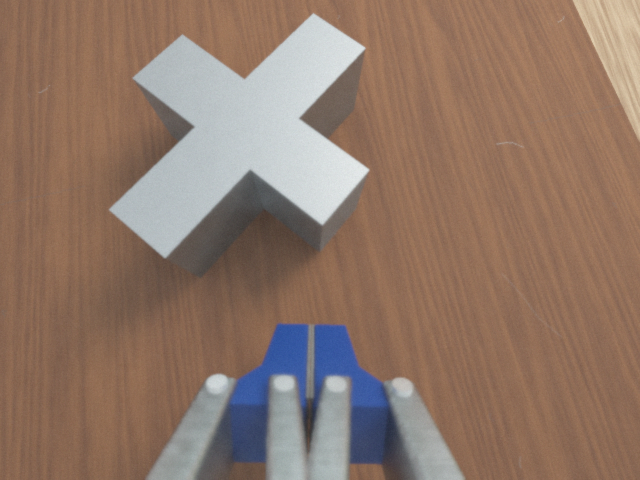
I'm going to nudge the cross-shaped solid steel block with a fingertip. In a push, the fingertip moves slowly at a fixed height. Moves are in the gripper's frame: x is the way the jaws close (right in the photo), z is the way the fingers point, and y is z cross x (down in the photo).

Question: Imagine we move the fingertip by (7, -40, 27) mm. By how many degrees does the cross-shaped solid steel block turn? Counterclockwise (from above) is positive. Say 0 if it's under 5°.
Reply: 19

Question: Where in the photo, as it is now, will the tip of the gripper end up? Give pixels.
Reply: (334, 203)

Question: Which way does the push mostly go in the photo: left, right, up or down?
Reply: up

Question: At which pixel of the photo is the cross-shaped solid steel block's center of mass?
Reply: (255, 150)

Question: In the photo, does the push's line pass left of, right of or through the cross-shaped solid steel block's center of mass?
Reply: Right of it

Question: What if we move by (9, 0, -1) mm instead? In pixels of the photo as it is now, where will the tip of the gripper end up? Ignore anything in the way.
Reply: (338, 350)
